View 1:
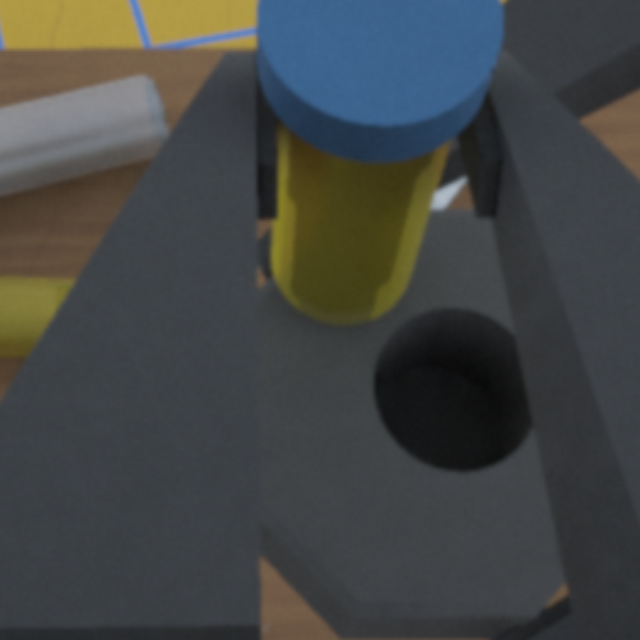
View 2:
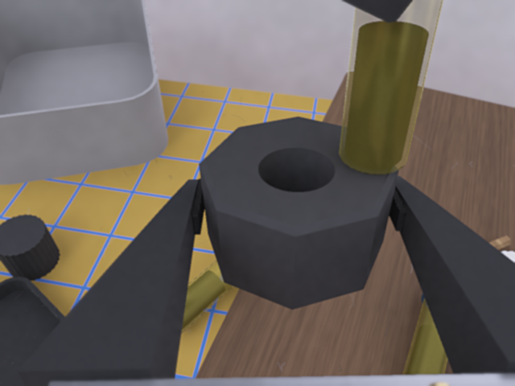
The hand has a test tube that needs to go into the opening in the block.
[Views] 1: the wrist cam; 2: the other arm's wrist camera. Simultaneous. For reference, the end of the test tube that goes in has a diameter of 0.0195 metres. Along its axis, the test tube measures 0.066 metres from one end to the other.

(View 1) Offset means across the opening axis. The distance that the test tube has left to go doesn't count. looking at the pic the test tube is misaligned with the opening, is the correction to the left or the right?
to the right
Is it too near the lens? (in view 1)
No
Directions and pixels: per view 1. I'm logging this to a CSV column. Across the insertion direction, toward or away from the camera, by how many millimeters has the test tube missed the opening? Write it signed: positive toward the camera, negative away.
-12.3
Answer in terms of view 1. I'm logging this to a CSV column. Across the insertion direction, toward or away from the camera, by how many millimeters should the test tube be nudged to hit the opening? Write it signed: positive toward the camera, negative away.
12.3
